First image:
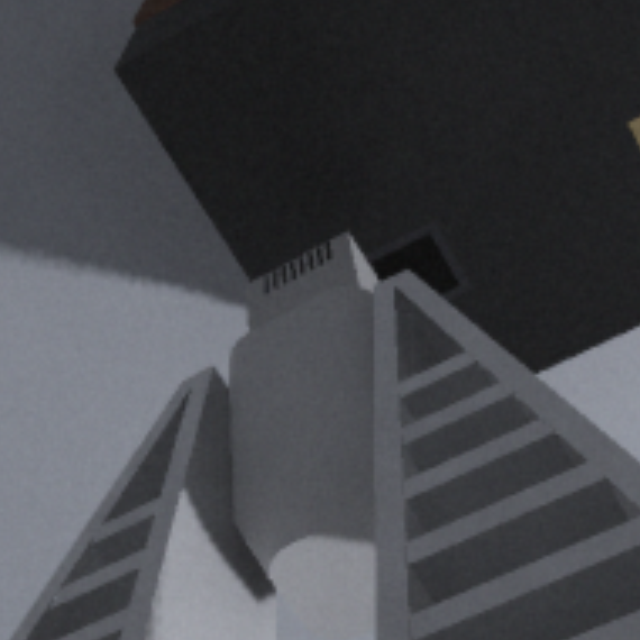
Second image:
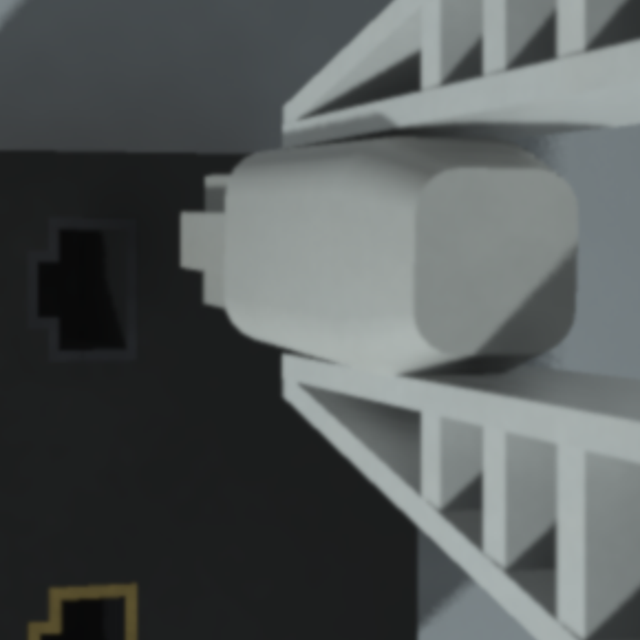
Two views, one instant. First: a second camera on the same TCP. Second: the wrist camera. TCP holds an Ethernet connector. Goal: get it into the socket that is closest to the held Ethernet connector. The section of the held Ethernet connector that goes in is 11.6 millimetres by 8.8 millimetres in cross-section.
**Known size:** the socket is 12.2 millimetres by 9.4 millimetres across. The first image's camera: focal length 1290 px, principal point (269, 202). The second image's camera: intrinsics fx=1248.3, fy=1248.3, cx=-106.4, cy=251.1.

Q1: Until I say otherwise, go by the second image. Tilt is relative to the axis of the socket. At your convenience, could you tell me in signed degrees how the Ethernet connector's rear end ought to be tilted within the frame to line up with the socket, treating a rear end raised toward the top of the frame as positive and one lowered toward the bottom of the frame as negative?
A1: +2.5°

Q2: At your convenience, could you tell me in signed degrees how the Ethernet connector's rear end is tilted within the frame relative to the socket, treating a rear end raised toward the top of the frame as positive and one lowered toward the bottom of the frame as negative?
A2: -2.5°

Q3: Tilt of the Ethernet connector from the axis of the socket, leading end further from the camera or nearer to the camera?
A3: Further

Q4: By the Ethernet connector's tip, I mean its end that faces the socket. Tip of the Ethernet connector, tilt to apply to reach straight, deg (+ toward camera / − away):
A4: 5.7°

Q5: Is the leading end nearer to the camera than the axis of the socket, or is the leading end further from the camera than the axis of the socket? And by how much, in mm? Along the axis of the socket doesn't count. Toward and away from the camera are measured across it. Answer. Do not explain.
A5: 9.6 mm further

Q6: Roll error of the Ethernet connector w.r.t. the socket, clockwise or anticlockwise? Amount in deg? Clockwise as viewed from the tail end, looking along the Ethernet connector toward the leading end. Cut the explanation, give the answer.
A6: 0.0°
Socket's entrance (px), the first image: (395, 283)
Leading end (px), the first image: (312, 281)
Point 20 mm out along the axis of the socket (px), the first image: (406, 375)
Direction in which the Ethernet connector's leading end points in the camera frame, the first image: [-0.05, -0.44, 0.90]
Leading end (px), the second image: (238, 239)
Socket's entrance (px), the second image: (93, 289)
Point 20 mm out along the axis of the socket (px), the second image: (174, 296)
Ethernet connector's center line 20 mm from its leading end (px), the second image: (333, 247)
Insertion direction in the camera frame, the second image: [-0.19, 0.00, 0.98]
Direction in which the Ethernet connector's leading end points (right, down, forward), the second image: [-0.09, -0.04, 1.00]
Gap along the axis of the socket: 12.1 mm
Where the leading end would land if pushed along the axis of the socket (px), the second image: (184, 240)
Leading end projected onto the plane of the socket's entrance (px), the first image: (313, 233)
